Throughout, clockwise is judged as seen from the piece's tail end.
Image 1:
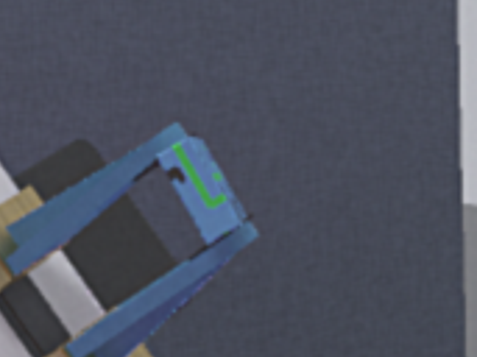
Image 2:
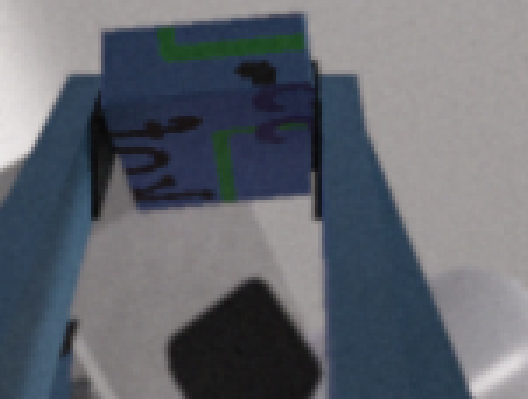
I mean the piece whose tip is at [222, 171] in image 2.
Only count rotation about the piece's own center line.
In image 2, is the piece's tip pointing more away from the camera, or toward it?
away
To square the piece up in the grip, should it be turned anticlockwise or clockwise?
clockwise
